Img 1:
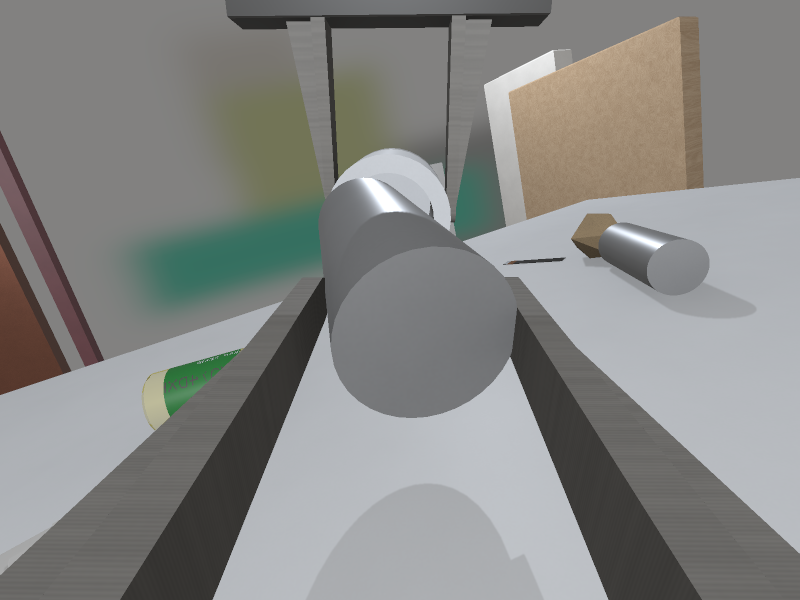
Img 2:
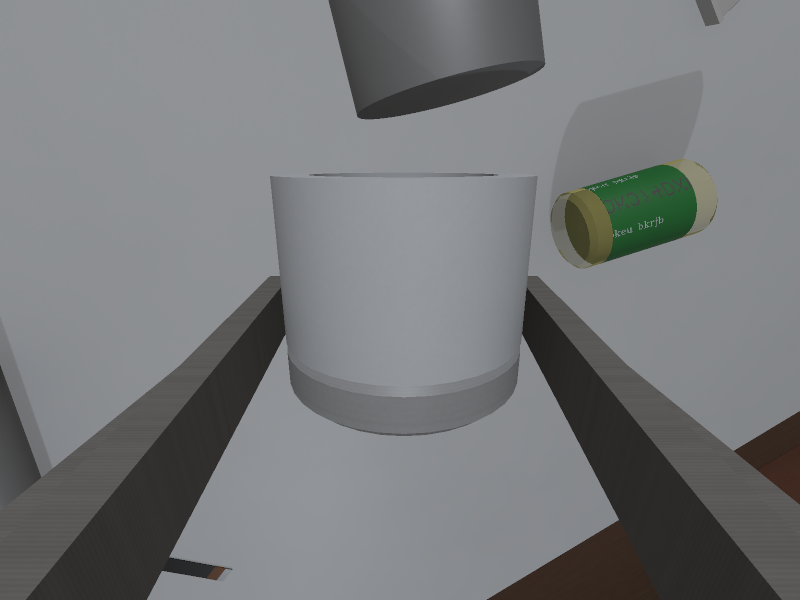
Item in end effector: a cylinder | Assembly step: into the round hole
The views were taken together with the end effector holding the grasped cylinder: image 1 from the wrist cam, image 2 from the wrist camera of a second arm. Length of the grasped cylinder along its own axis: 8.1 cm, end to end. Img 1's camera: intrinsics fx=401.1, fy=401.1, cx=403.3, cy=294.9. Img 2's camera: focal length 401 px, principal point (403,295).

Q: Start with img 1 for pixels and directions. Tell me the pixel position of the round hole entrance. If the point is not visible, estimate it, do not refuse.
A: (388,219)
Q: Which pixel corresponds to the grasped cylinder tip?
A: (365,225)
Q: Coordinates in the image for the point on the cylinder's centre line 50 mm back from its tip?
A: (392,274)
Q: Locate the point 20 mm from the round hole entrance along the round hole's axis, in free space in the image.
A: (385,233)
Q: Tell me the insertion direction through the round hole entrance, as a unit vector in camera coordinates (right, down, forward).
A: [0.01, -0.39, 0.92]
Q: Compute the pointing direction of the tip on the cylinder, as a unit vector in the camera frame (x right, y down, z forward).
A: [-0.21, -0.39, 0.90]
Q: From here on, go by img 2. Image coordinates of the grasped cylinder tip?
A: (447,93)
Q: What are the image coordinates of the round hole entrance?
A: (403,174)
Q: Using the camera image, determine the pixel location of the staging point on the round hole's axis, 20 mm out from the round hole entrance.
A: (403,49)
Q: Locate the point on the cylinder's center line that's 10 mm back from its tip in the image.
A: (435,28)
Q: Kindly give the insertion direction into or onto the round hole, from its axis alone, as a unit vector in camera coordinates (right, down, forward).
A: [0.00, 0.95, 0.31]
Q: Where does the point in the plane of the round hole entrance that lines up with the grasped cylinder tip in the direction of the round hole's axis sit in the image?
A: (444,174)
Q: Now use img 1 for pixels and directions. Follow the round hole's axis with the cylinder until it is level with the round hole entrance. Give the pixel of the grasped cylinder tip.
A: (368,217)
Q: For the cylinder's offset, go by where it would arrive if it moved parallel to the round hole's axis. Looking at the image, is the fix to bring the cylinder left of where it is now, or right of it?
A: The fix is to bring it right.
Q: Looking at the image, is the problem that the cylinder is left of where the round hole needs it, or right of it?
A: It's left of it.
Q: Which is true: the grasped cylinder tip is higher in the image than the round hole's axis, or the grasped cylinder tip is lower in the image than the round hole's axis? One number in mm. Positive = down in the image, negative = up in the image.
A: -1.0
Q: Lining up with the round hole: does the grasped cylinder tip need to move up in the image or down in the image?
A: Down
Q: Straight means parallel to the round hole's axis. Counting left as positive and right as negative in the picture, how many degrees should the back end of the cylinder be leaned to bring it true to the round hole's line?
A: 13°
